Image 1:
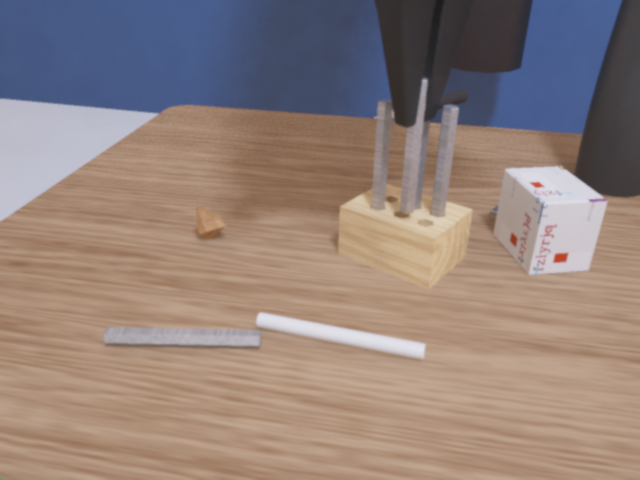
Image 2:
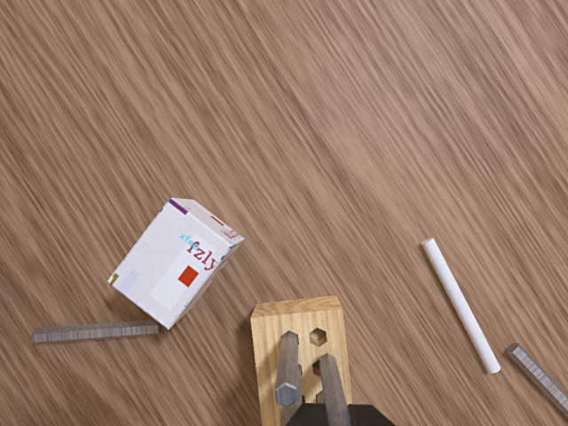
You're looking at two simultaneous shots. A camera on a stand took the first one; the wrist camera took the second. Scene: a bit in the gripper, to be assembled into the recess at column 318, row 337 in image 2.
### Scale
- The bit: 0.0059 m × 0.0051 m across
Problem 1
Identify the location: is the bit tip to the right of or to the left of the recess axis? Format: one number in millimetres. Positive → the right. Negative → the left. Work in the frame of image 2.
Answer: 1.6
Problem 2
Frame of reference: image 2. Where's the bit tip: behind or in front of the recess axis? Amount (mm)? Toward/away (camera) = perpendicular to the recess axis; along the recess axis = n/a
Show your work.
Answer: Image 2: leading end at (327, 361), recess at (318, 337)
Image 1: leading end at (406, 210), recess at (425, 222)
Let g be the gap along the axis, d the offset away from image 2's camera, and s the offset to the right in image 2
s ≈ 1.6 mm
In image 2 it looks 7.6 mm out along the axis: 0.3 g + 0.95 d - 0.02 s = 7.6
In image 1 it looks 3.5 mm out along the axis: 0.9 g + 0.17 d - 0.41 s = 3.5
Solving: g = 3.3 mm, d = 7.0 mm
Final answer: 7.0 mm behind
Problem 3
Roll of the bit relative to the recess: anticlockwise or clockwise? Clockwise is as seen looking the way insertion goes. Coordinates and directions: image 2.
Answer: clockwise
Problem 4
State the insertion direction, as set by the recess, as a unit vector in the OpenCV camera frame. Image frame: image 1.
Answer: [-0.02, 0.88, 0.48]
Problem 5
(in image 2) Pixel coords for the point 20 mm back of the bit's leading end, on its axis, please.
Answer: (332, 388)
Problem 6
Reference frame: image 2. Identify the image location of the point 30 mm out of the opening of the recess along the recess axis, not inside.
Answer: (323, 373)
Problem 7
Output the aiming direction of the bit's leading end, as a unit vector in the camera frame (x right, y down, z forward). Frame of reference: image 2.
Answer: [0.02, -0.01, 1.00]
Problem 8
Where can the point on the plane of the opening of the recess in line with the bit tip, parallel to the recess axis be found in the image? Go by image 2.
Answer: (326, 357)
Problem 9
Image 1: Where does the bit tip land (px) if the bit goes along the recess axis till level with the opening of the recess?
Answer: (406, 219)
